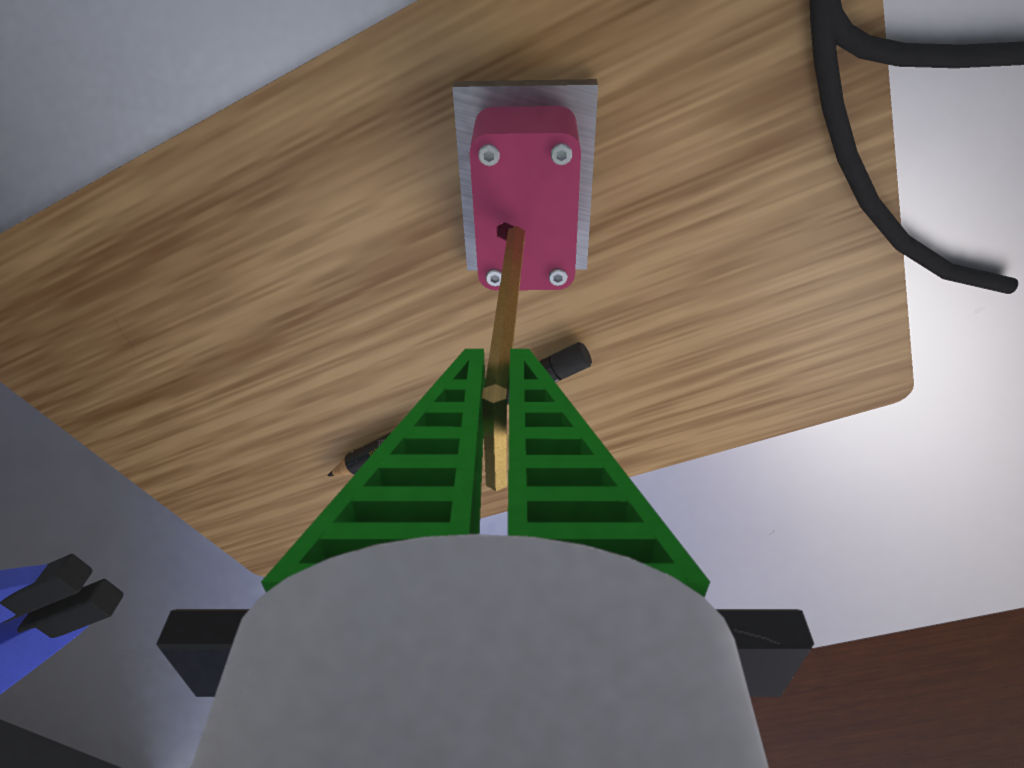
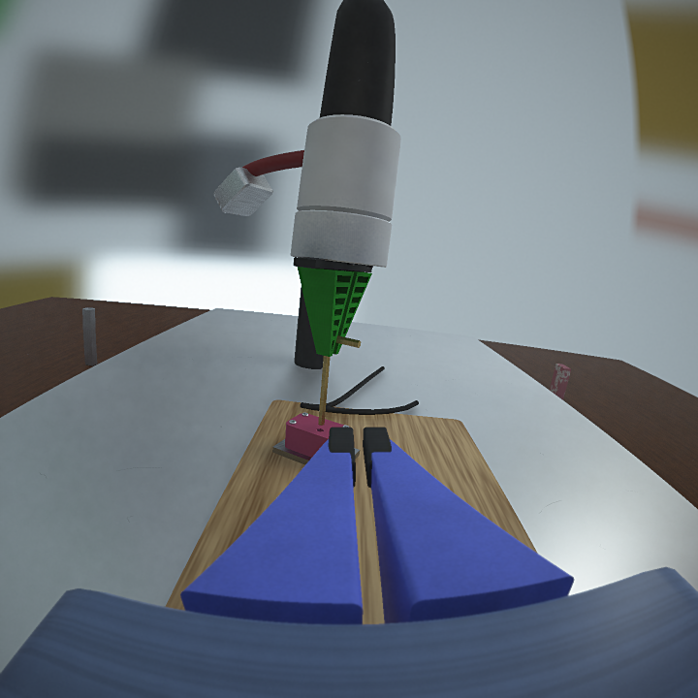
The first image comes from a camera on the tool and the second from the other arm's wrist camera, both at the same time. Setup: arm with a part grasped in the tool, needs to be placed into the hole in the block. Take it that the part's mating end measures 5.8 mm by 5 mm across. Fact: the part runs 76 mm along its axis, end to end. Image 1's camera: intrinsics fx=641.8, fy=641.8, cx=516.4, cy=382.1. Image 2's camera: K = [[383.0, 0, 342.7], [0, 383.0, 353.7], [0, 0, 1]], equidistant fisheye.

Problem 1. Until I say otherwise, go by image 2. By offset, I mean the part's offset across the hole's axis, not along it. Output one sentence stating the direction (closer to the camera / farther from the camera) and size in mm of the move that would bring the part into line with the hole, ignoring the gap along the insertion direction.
Move it 3.6 mm closer to the camera.
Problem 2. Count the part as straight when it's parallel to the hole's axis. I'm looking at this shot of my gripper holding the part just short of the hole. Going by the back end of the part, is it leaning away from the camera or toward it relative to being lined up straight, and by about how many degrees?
Toward the camera, 2.5°
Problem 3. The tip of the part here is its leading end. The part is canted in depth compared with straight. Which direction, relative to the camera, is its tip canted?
Away from the camera
